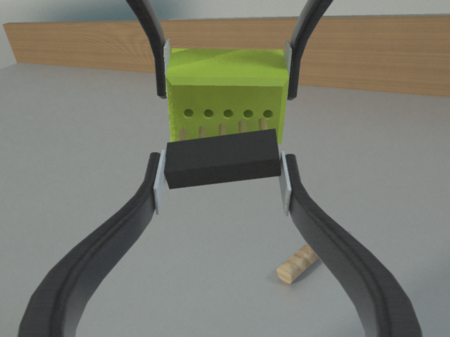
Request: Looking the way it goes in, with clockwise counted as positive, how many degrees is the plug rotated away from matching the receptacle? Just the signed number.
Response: -10
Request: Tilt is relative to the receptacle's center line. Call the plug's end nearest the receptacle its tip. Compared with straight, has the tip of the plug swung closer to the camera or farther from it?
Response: closer
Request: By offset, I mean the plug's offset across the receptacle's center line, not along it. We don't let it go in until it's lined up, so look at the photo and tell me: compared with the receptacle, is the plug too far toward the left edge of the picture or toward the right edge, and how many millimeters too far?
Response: Toward the left edge, 2.3 mm
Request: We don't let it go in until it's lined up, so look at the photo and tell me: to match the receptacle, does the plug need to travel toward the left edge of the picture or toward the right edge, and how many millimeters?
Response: Toward the right edge, 2.3 mm
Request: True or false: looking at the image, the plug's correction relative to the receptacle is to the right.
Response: True
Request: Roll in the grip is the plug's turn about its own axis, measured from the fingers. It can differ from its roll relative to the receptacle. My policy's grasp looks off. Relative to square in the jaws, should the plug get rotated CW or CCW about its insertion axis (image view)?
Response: CW
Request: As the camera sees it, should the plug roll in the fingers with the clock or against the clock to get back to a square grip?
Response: with the clock
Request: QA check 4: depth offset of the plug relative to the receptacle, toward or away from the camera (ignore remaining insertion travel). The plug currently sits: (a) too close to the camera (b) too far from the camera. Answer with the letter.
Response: b
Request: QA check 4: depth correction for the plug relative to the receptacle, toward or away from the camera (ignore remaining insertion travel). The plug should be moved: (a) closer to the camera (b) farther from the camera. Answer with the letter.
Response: a
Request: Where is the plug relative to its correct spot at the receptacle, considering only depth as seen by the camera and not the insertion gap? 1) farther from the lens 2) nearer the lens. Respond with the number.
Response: 1
